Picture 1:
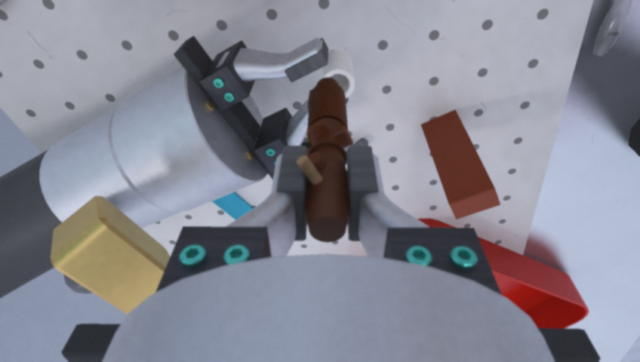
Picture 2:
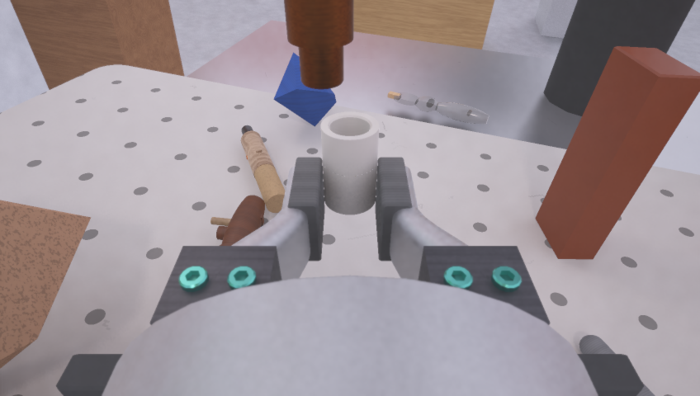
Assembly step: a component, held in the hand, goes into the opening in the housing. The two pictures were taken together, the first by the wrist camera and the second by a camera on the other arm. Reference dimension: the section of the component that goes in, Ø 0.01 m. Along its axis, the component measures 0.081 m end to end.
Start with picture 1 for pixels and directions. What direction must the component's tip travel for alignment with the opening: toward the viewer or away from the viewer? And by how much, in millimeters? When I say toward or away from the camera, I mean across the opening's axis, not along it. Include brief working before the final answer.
Picture 1: leading end at x=327, y=87, opening at x=338, y=85
Picture 2: leading end at x=322, y=81, opening at x=350, y=125
Let g be the gap along the axis, d the offset away from picture 1's camera, and s the offset to the right in picture 1
s ≈ -4.6 mm
In picture 1 it looks 0.8 mm out along the axis: 0.42 g + 0.91 d + 0.03 s = 0.8
In picture 2 it looks 10.1 mm out along the axis: 0.88 g - 0.21 d + 0.43 s = 10.1
Solving: g = 12.6 mm, d = -4.8 mm
Answer: 4.8 mm away
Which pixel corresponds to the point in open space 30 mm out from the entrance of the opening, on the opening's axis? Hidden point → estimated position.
x=339, y=118
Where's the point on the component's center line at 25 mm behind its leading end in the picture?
x=327, y=117
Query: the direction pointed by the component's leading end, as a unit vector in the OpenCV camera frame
[0.02, -0.63, 0.77]
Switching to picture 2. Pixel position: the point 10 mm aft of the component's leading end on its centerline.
x=320, y=36
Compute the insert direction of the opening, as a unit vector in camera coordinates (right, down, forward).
[0.00, 0.78, 0.62]
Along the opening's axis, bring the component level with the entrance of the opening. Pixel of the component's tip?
x=324, y=129
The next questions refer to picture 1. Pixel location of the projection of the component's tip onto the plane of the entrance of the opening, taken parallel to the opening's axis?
x=327, y=75
